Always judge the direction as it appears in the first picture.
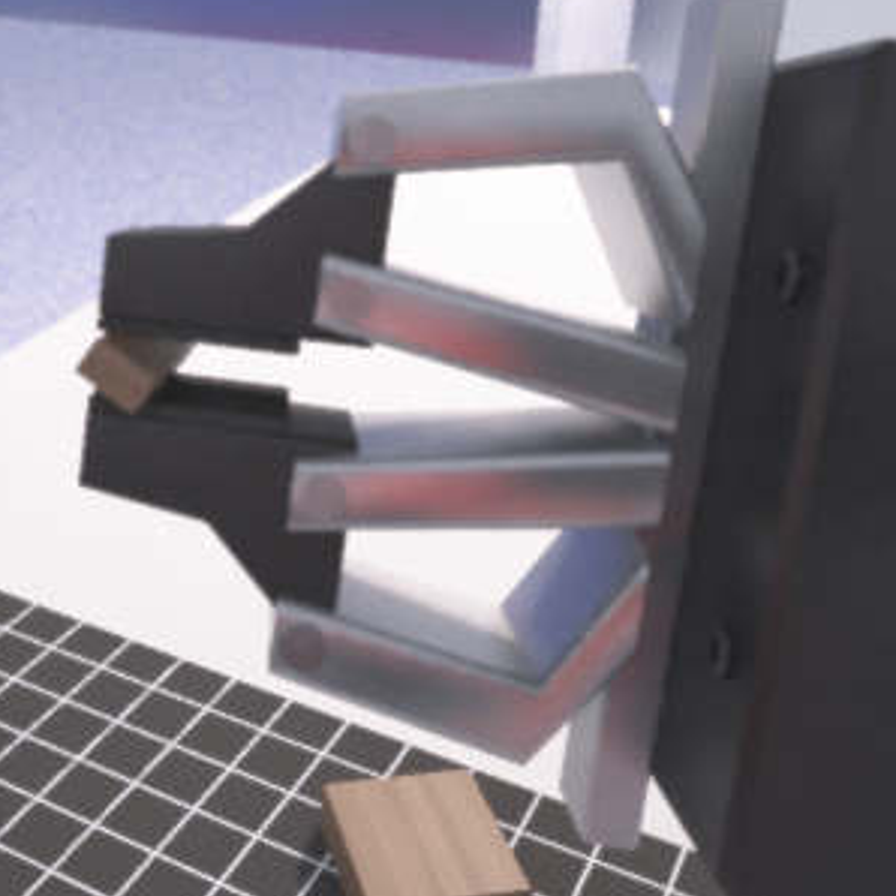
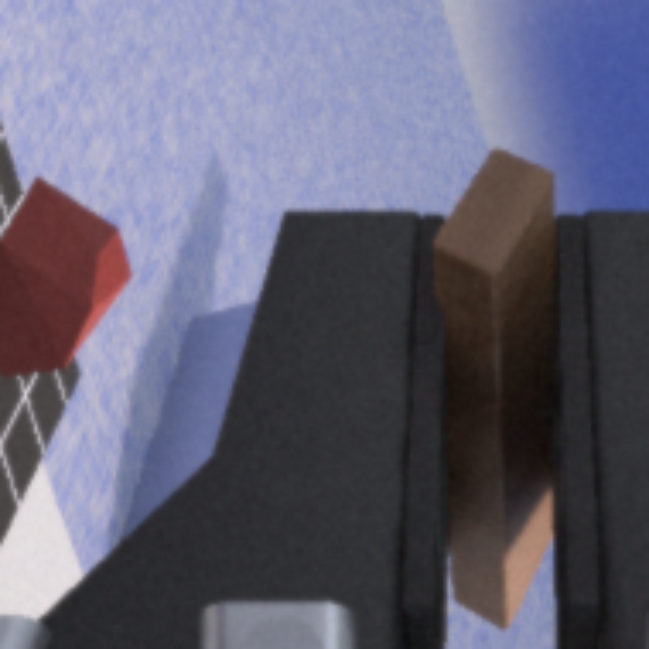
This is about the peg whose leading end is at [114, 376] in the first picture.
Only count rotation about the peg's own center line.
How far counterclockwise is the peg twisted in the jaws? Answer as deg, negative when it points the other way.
-28
